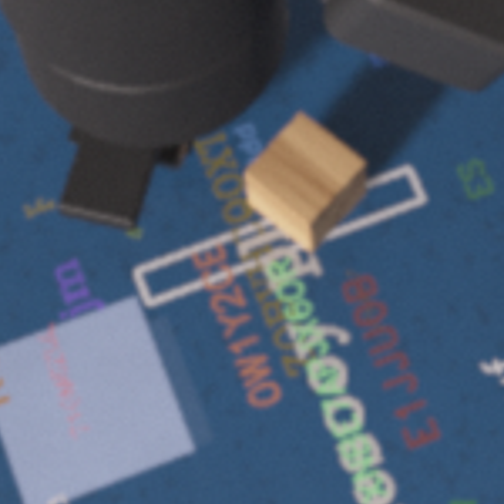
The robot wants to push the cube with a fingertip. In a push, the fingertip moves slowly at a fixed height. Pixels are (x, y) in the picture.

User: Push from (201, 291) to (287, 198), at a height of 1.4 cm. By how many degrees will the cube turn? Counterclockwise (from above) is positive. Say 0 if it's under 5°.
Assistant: 0
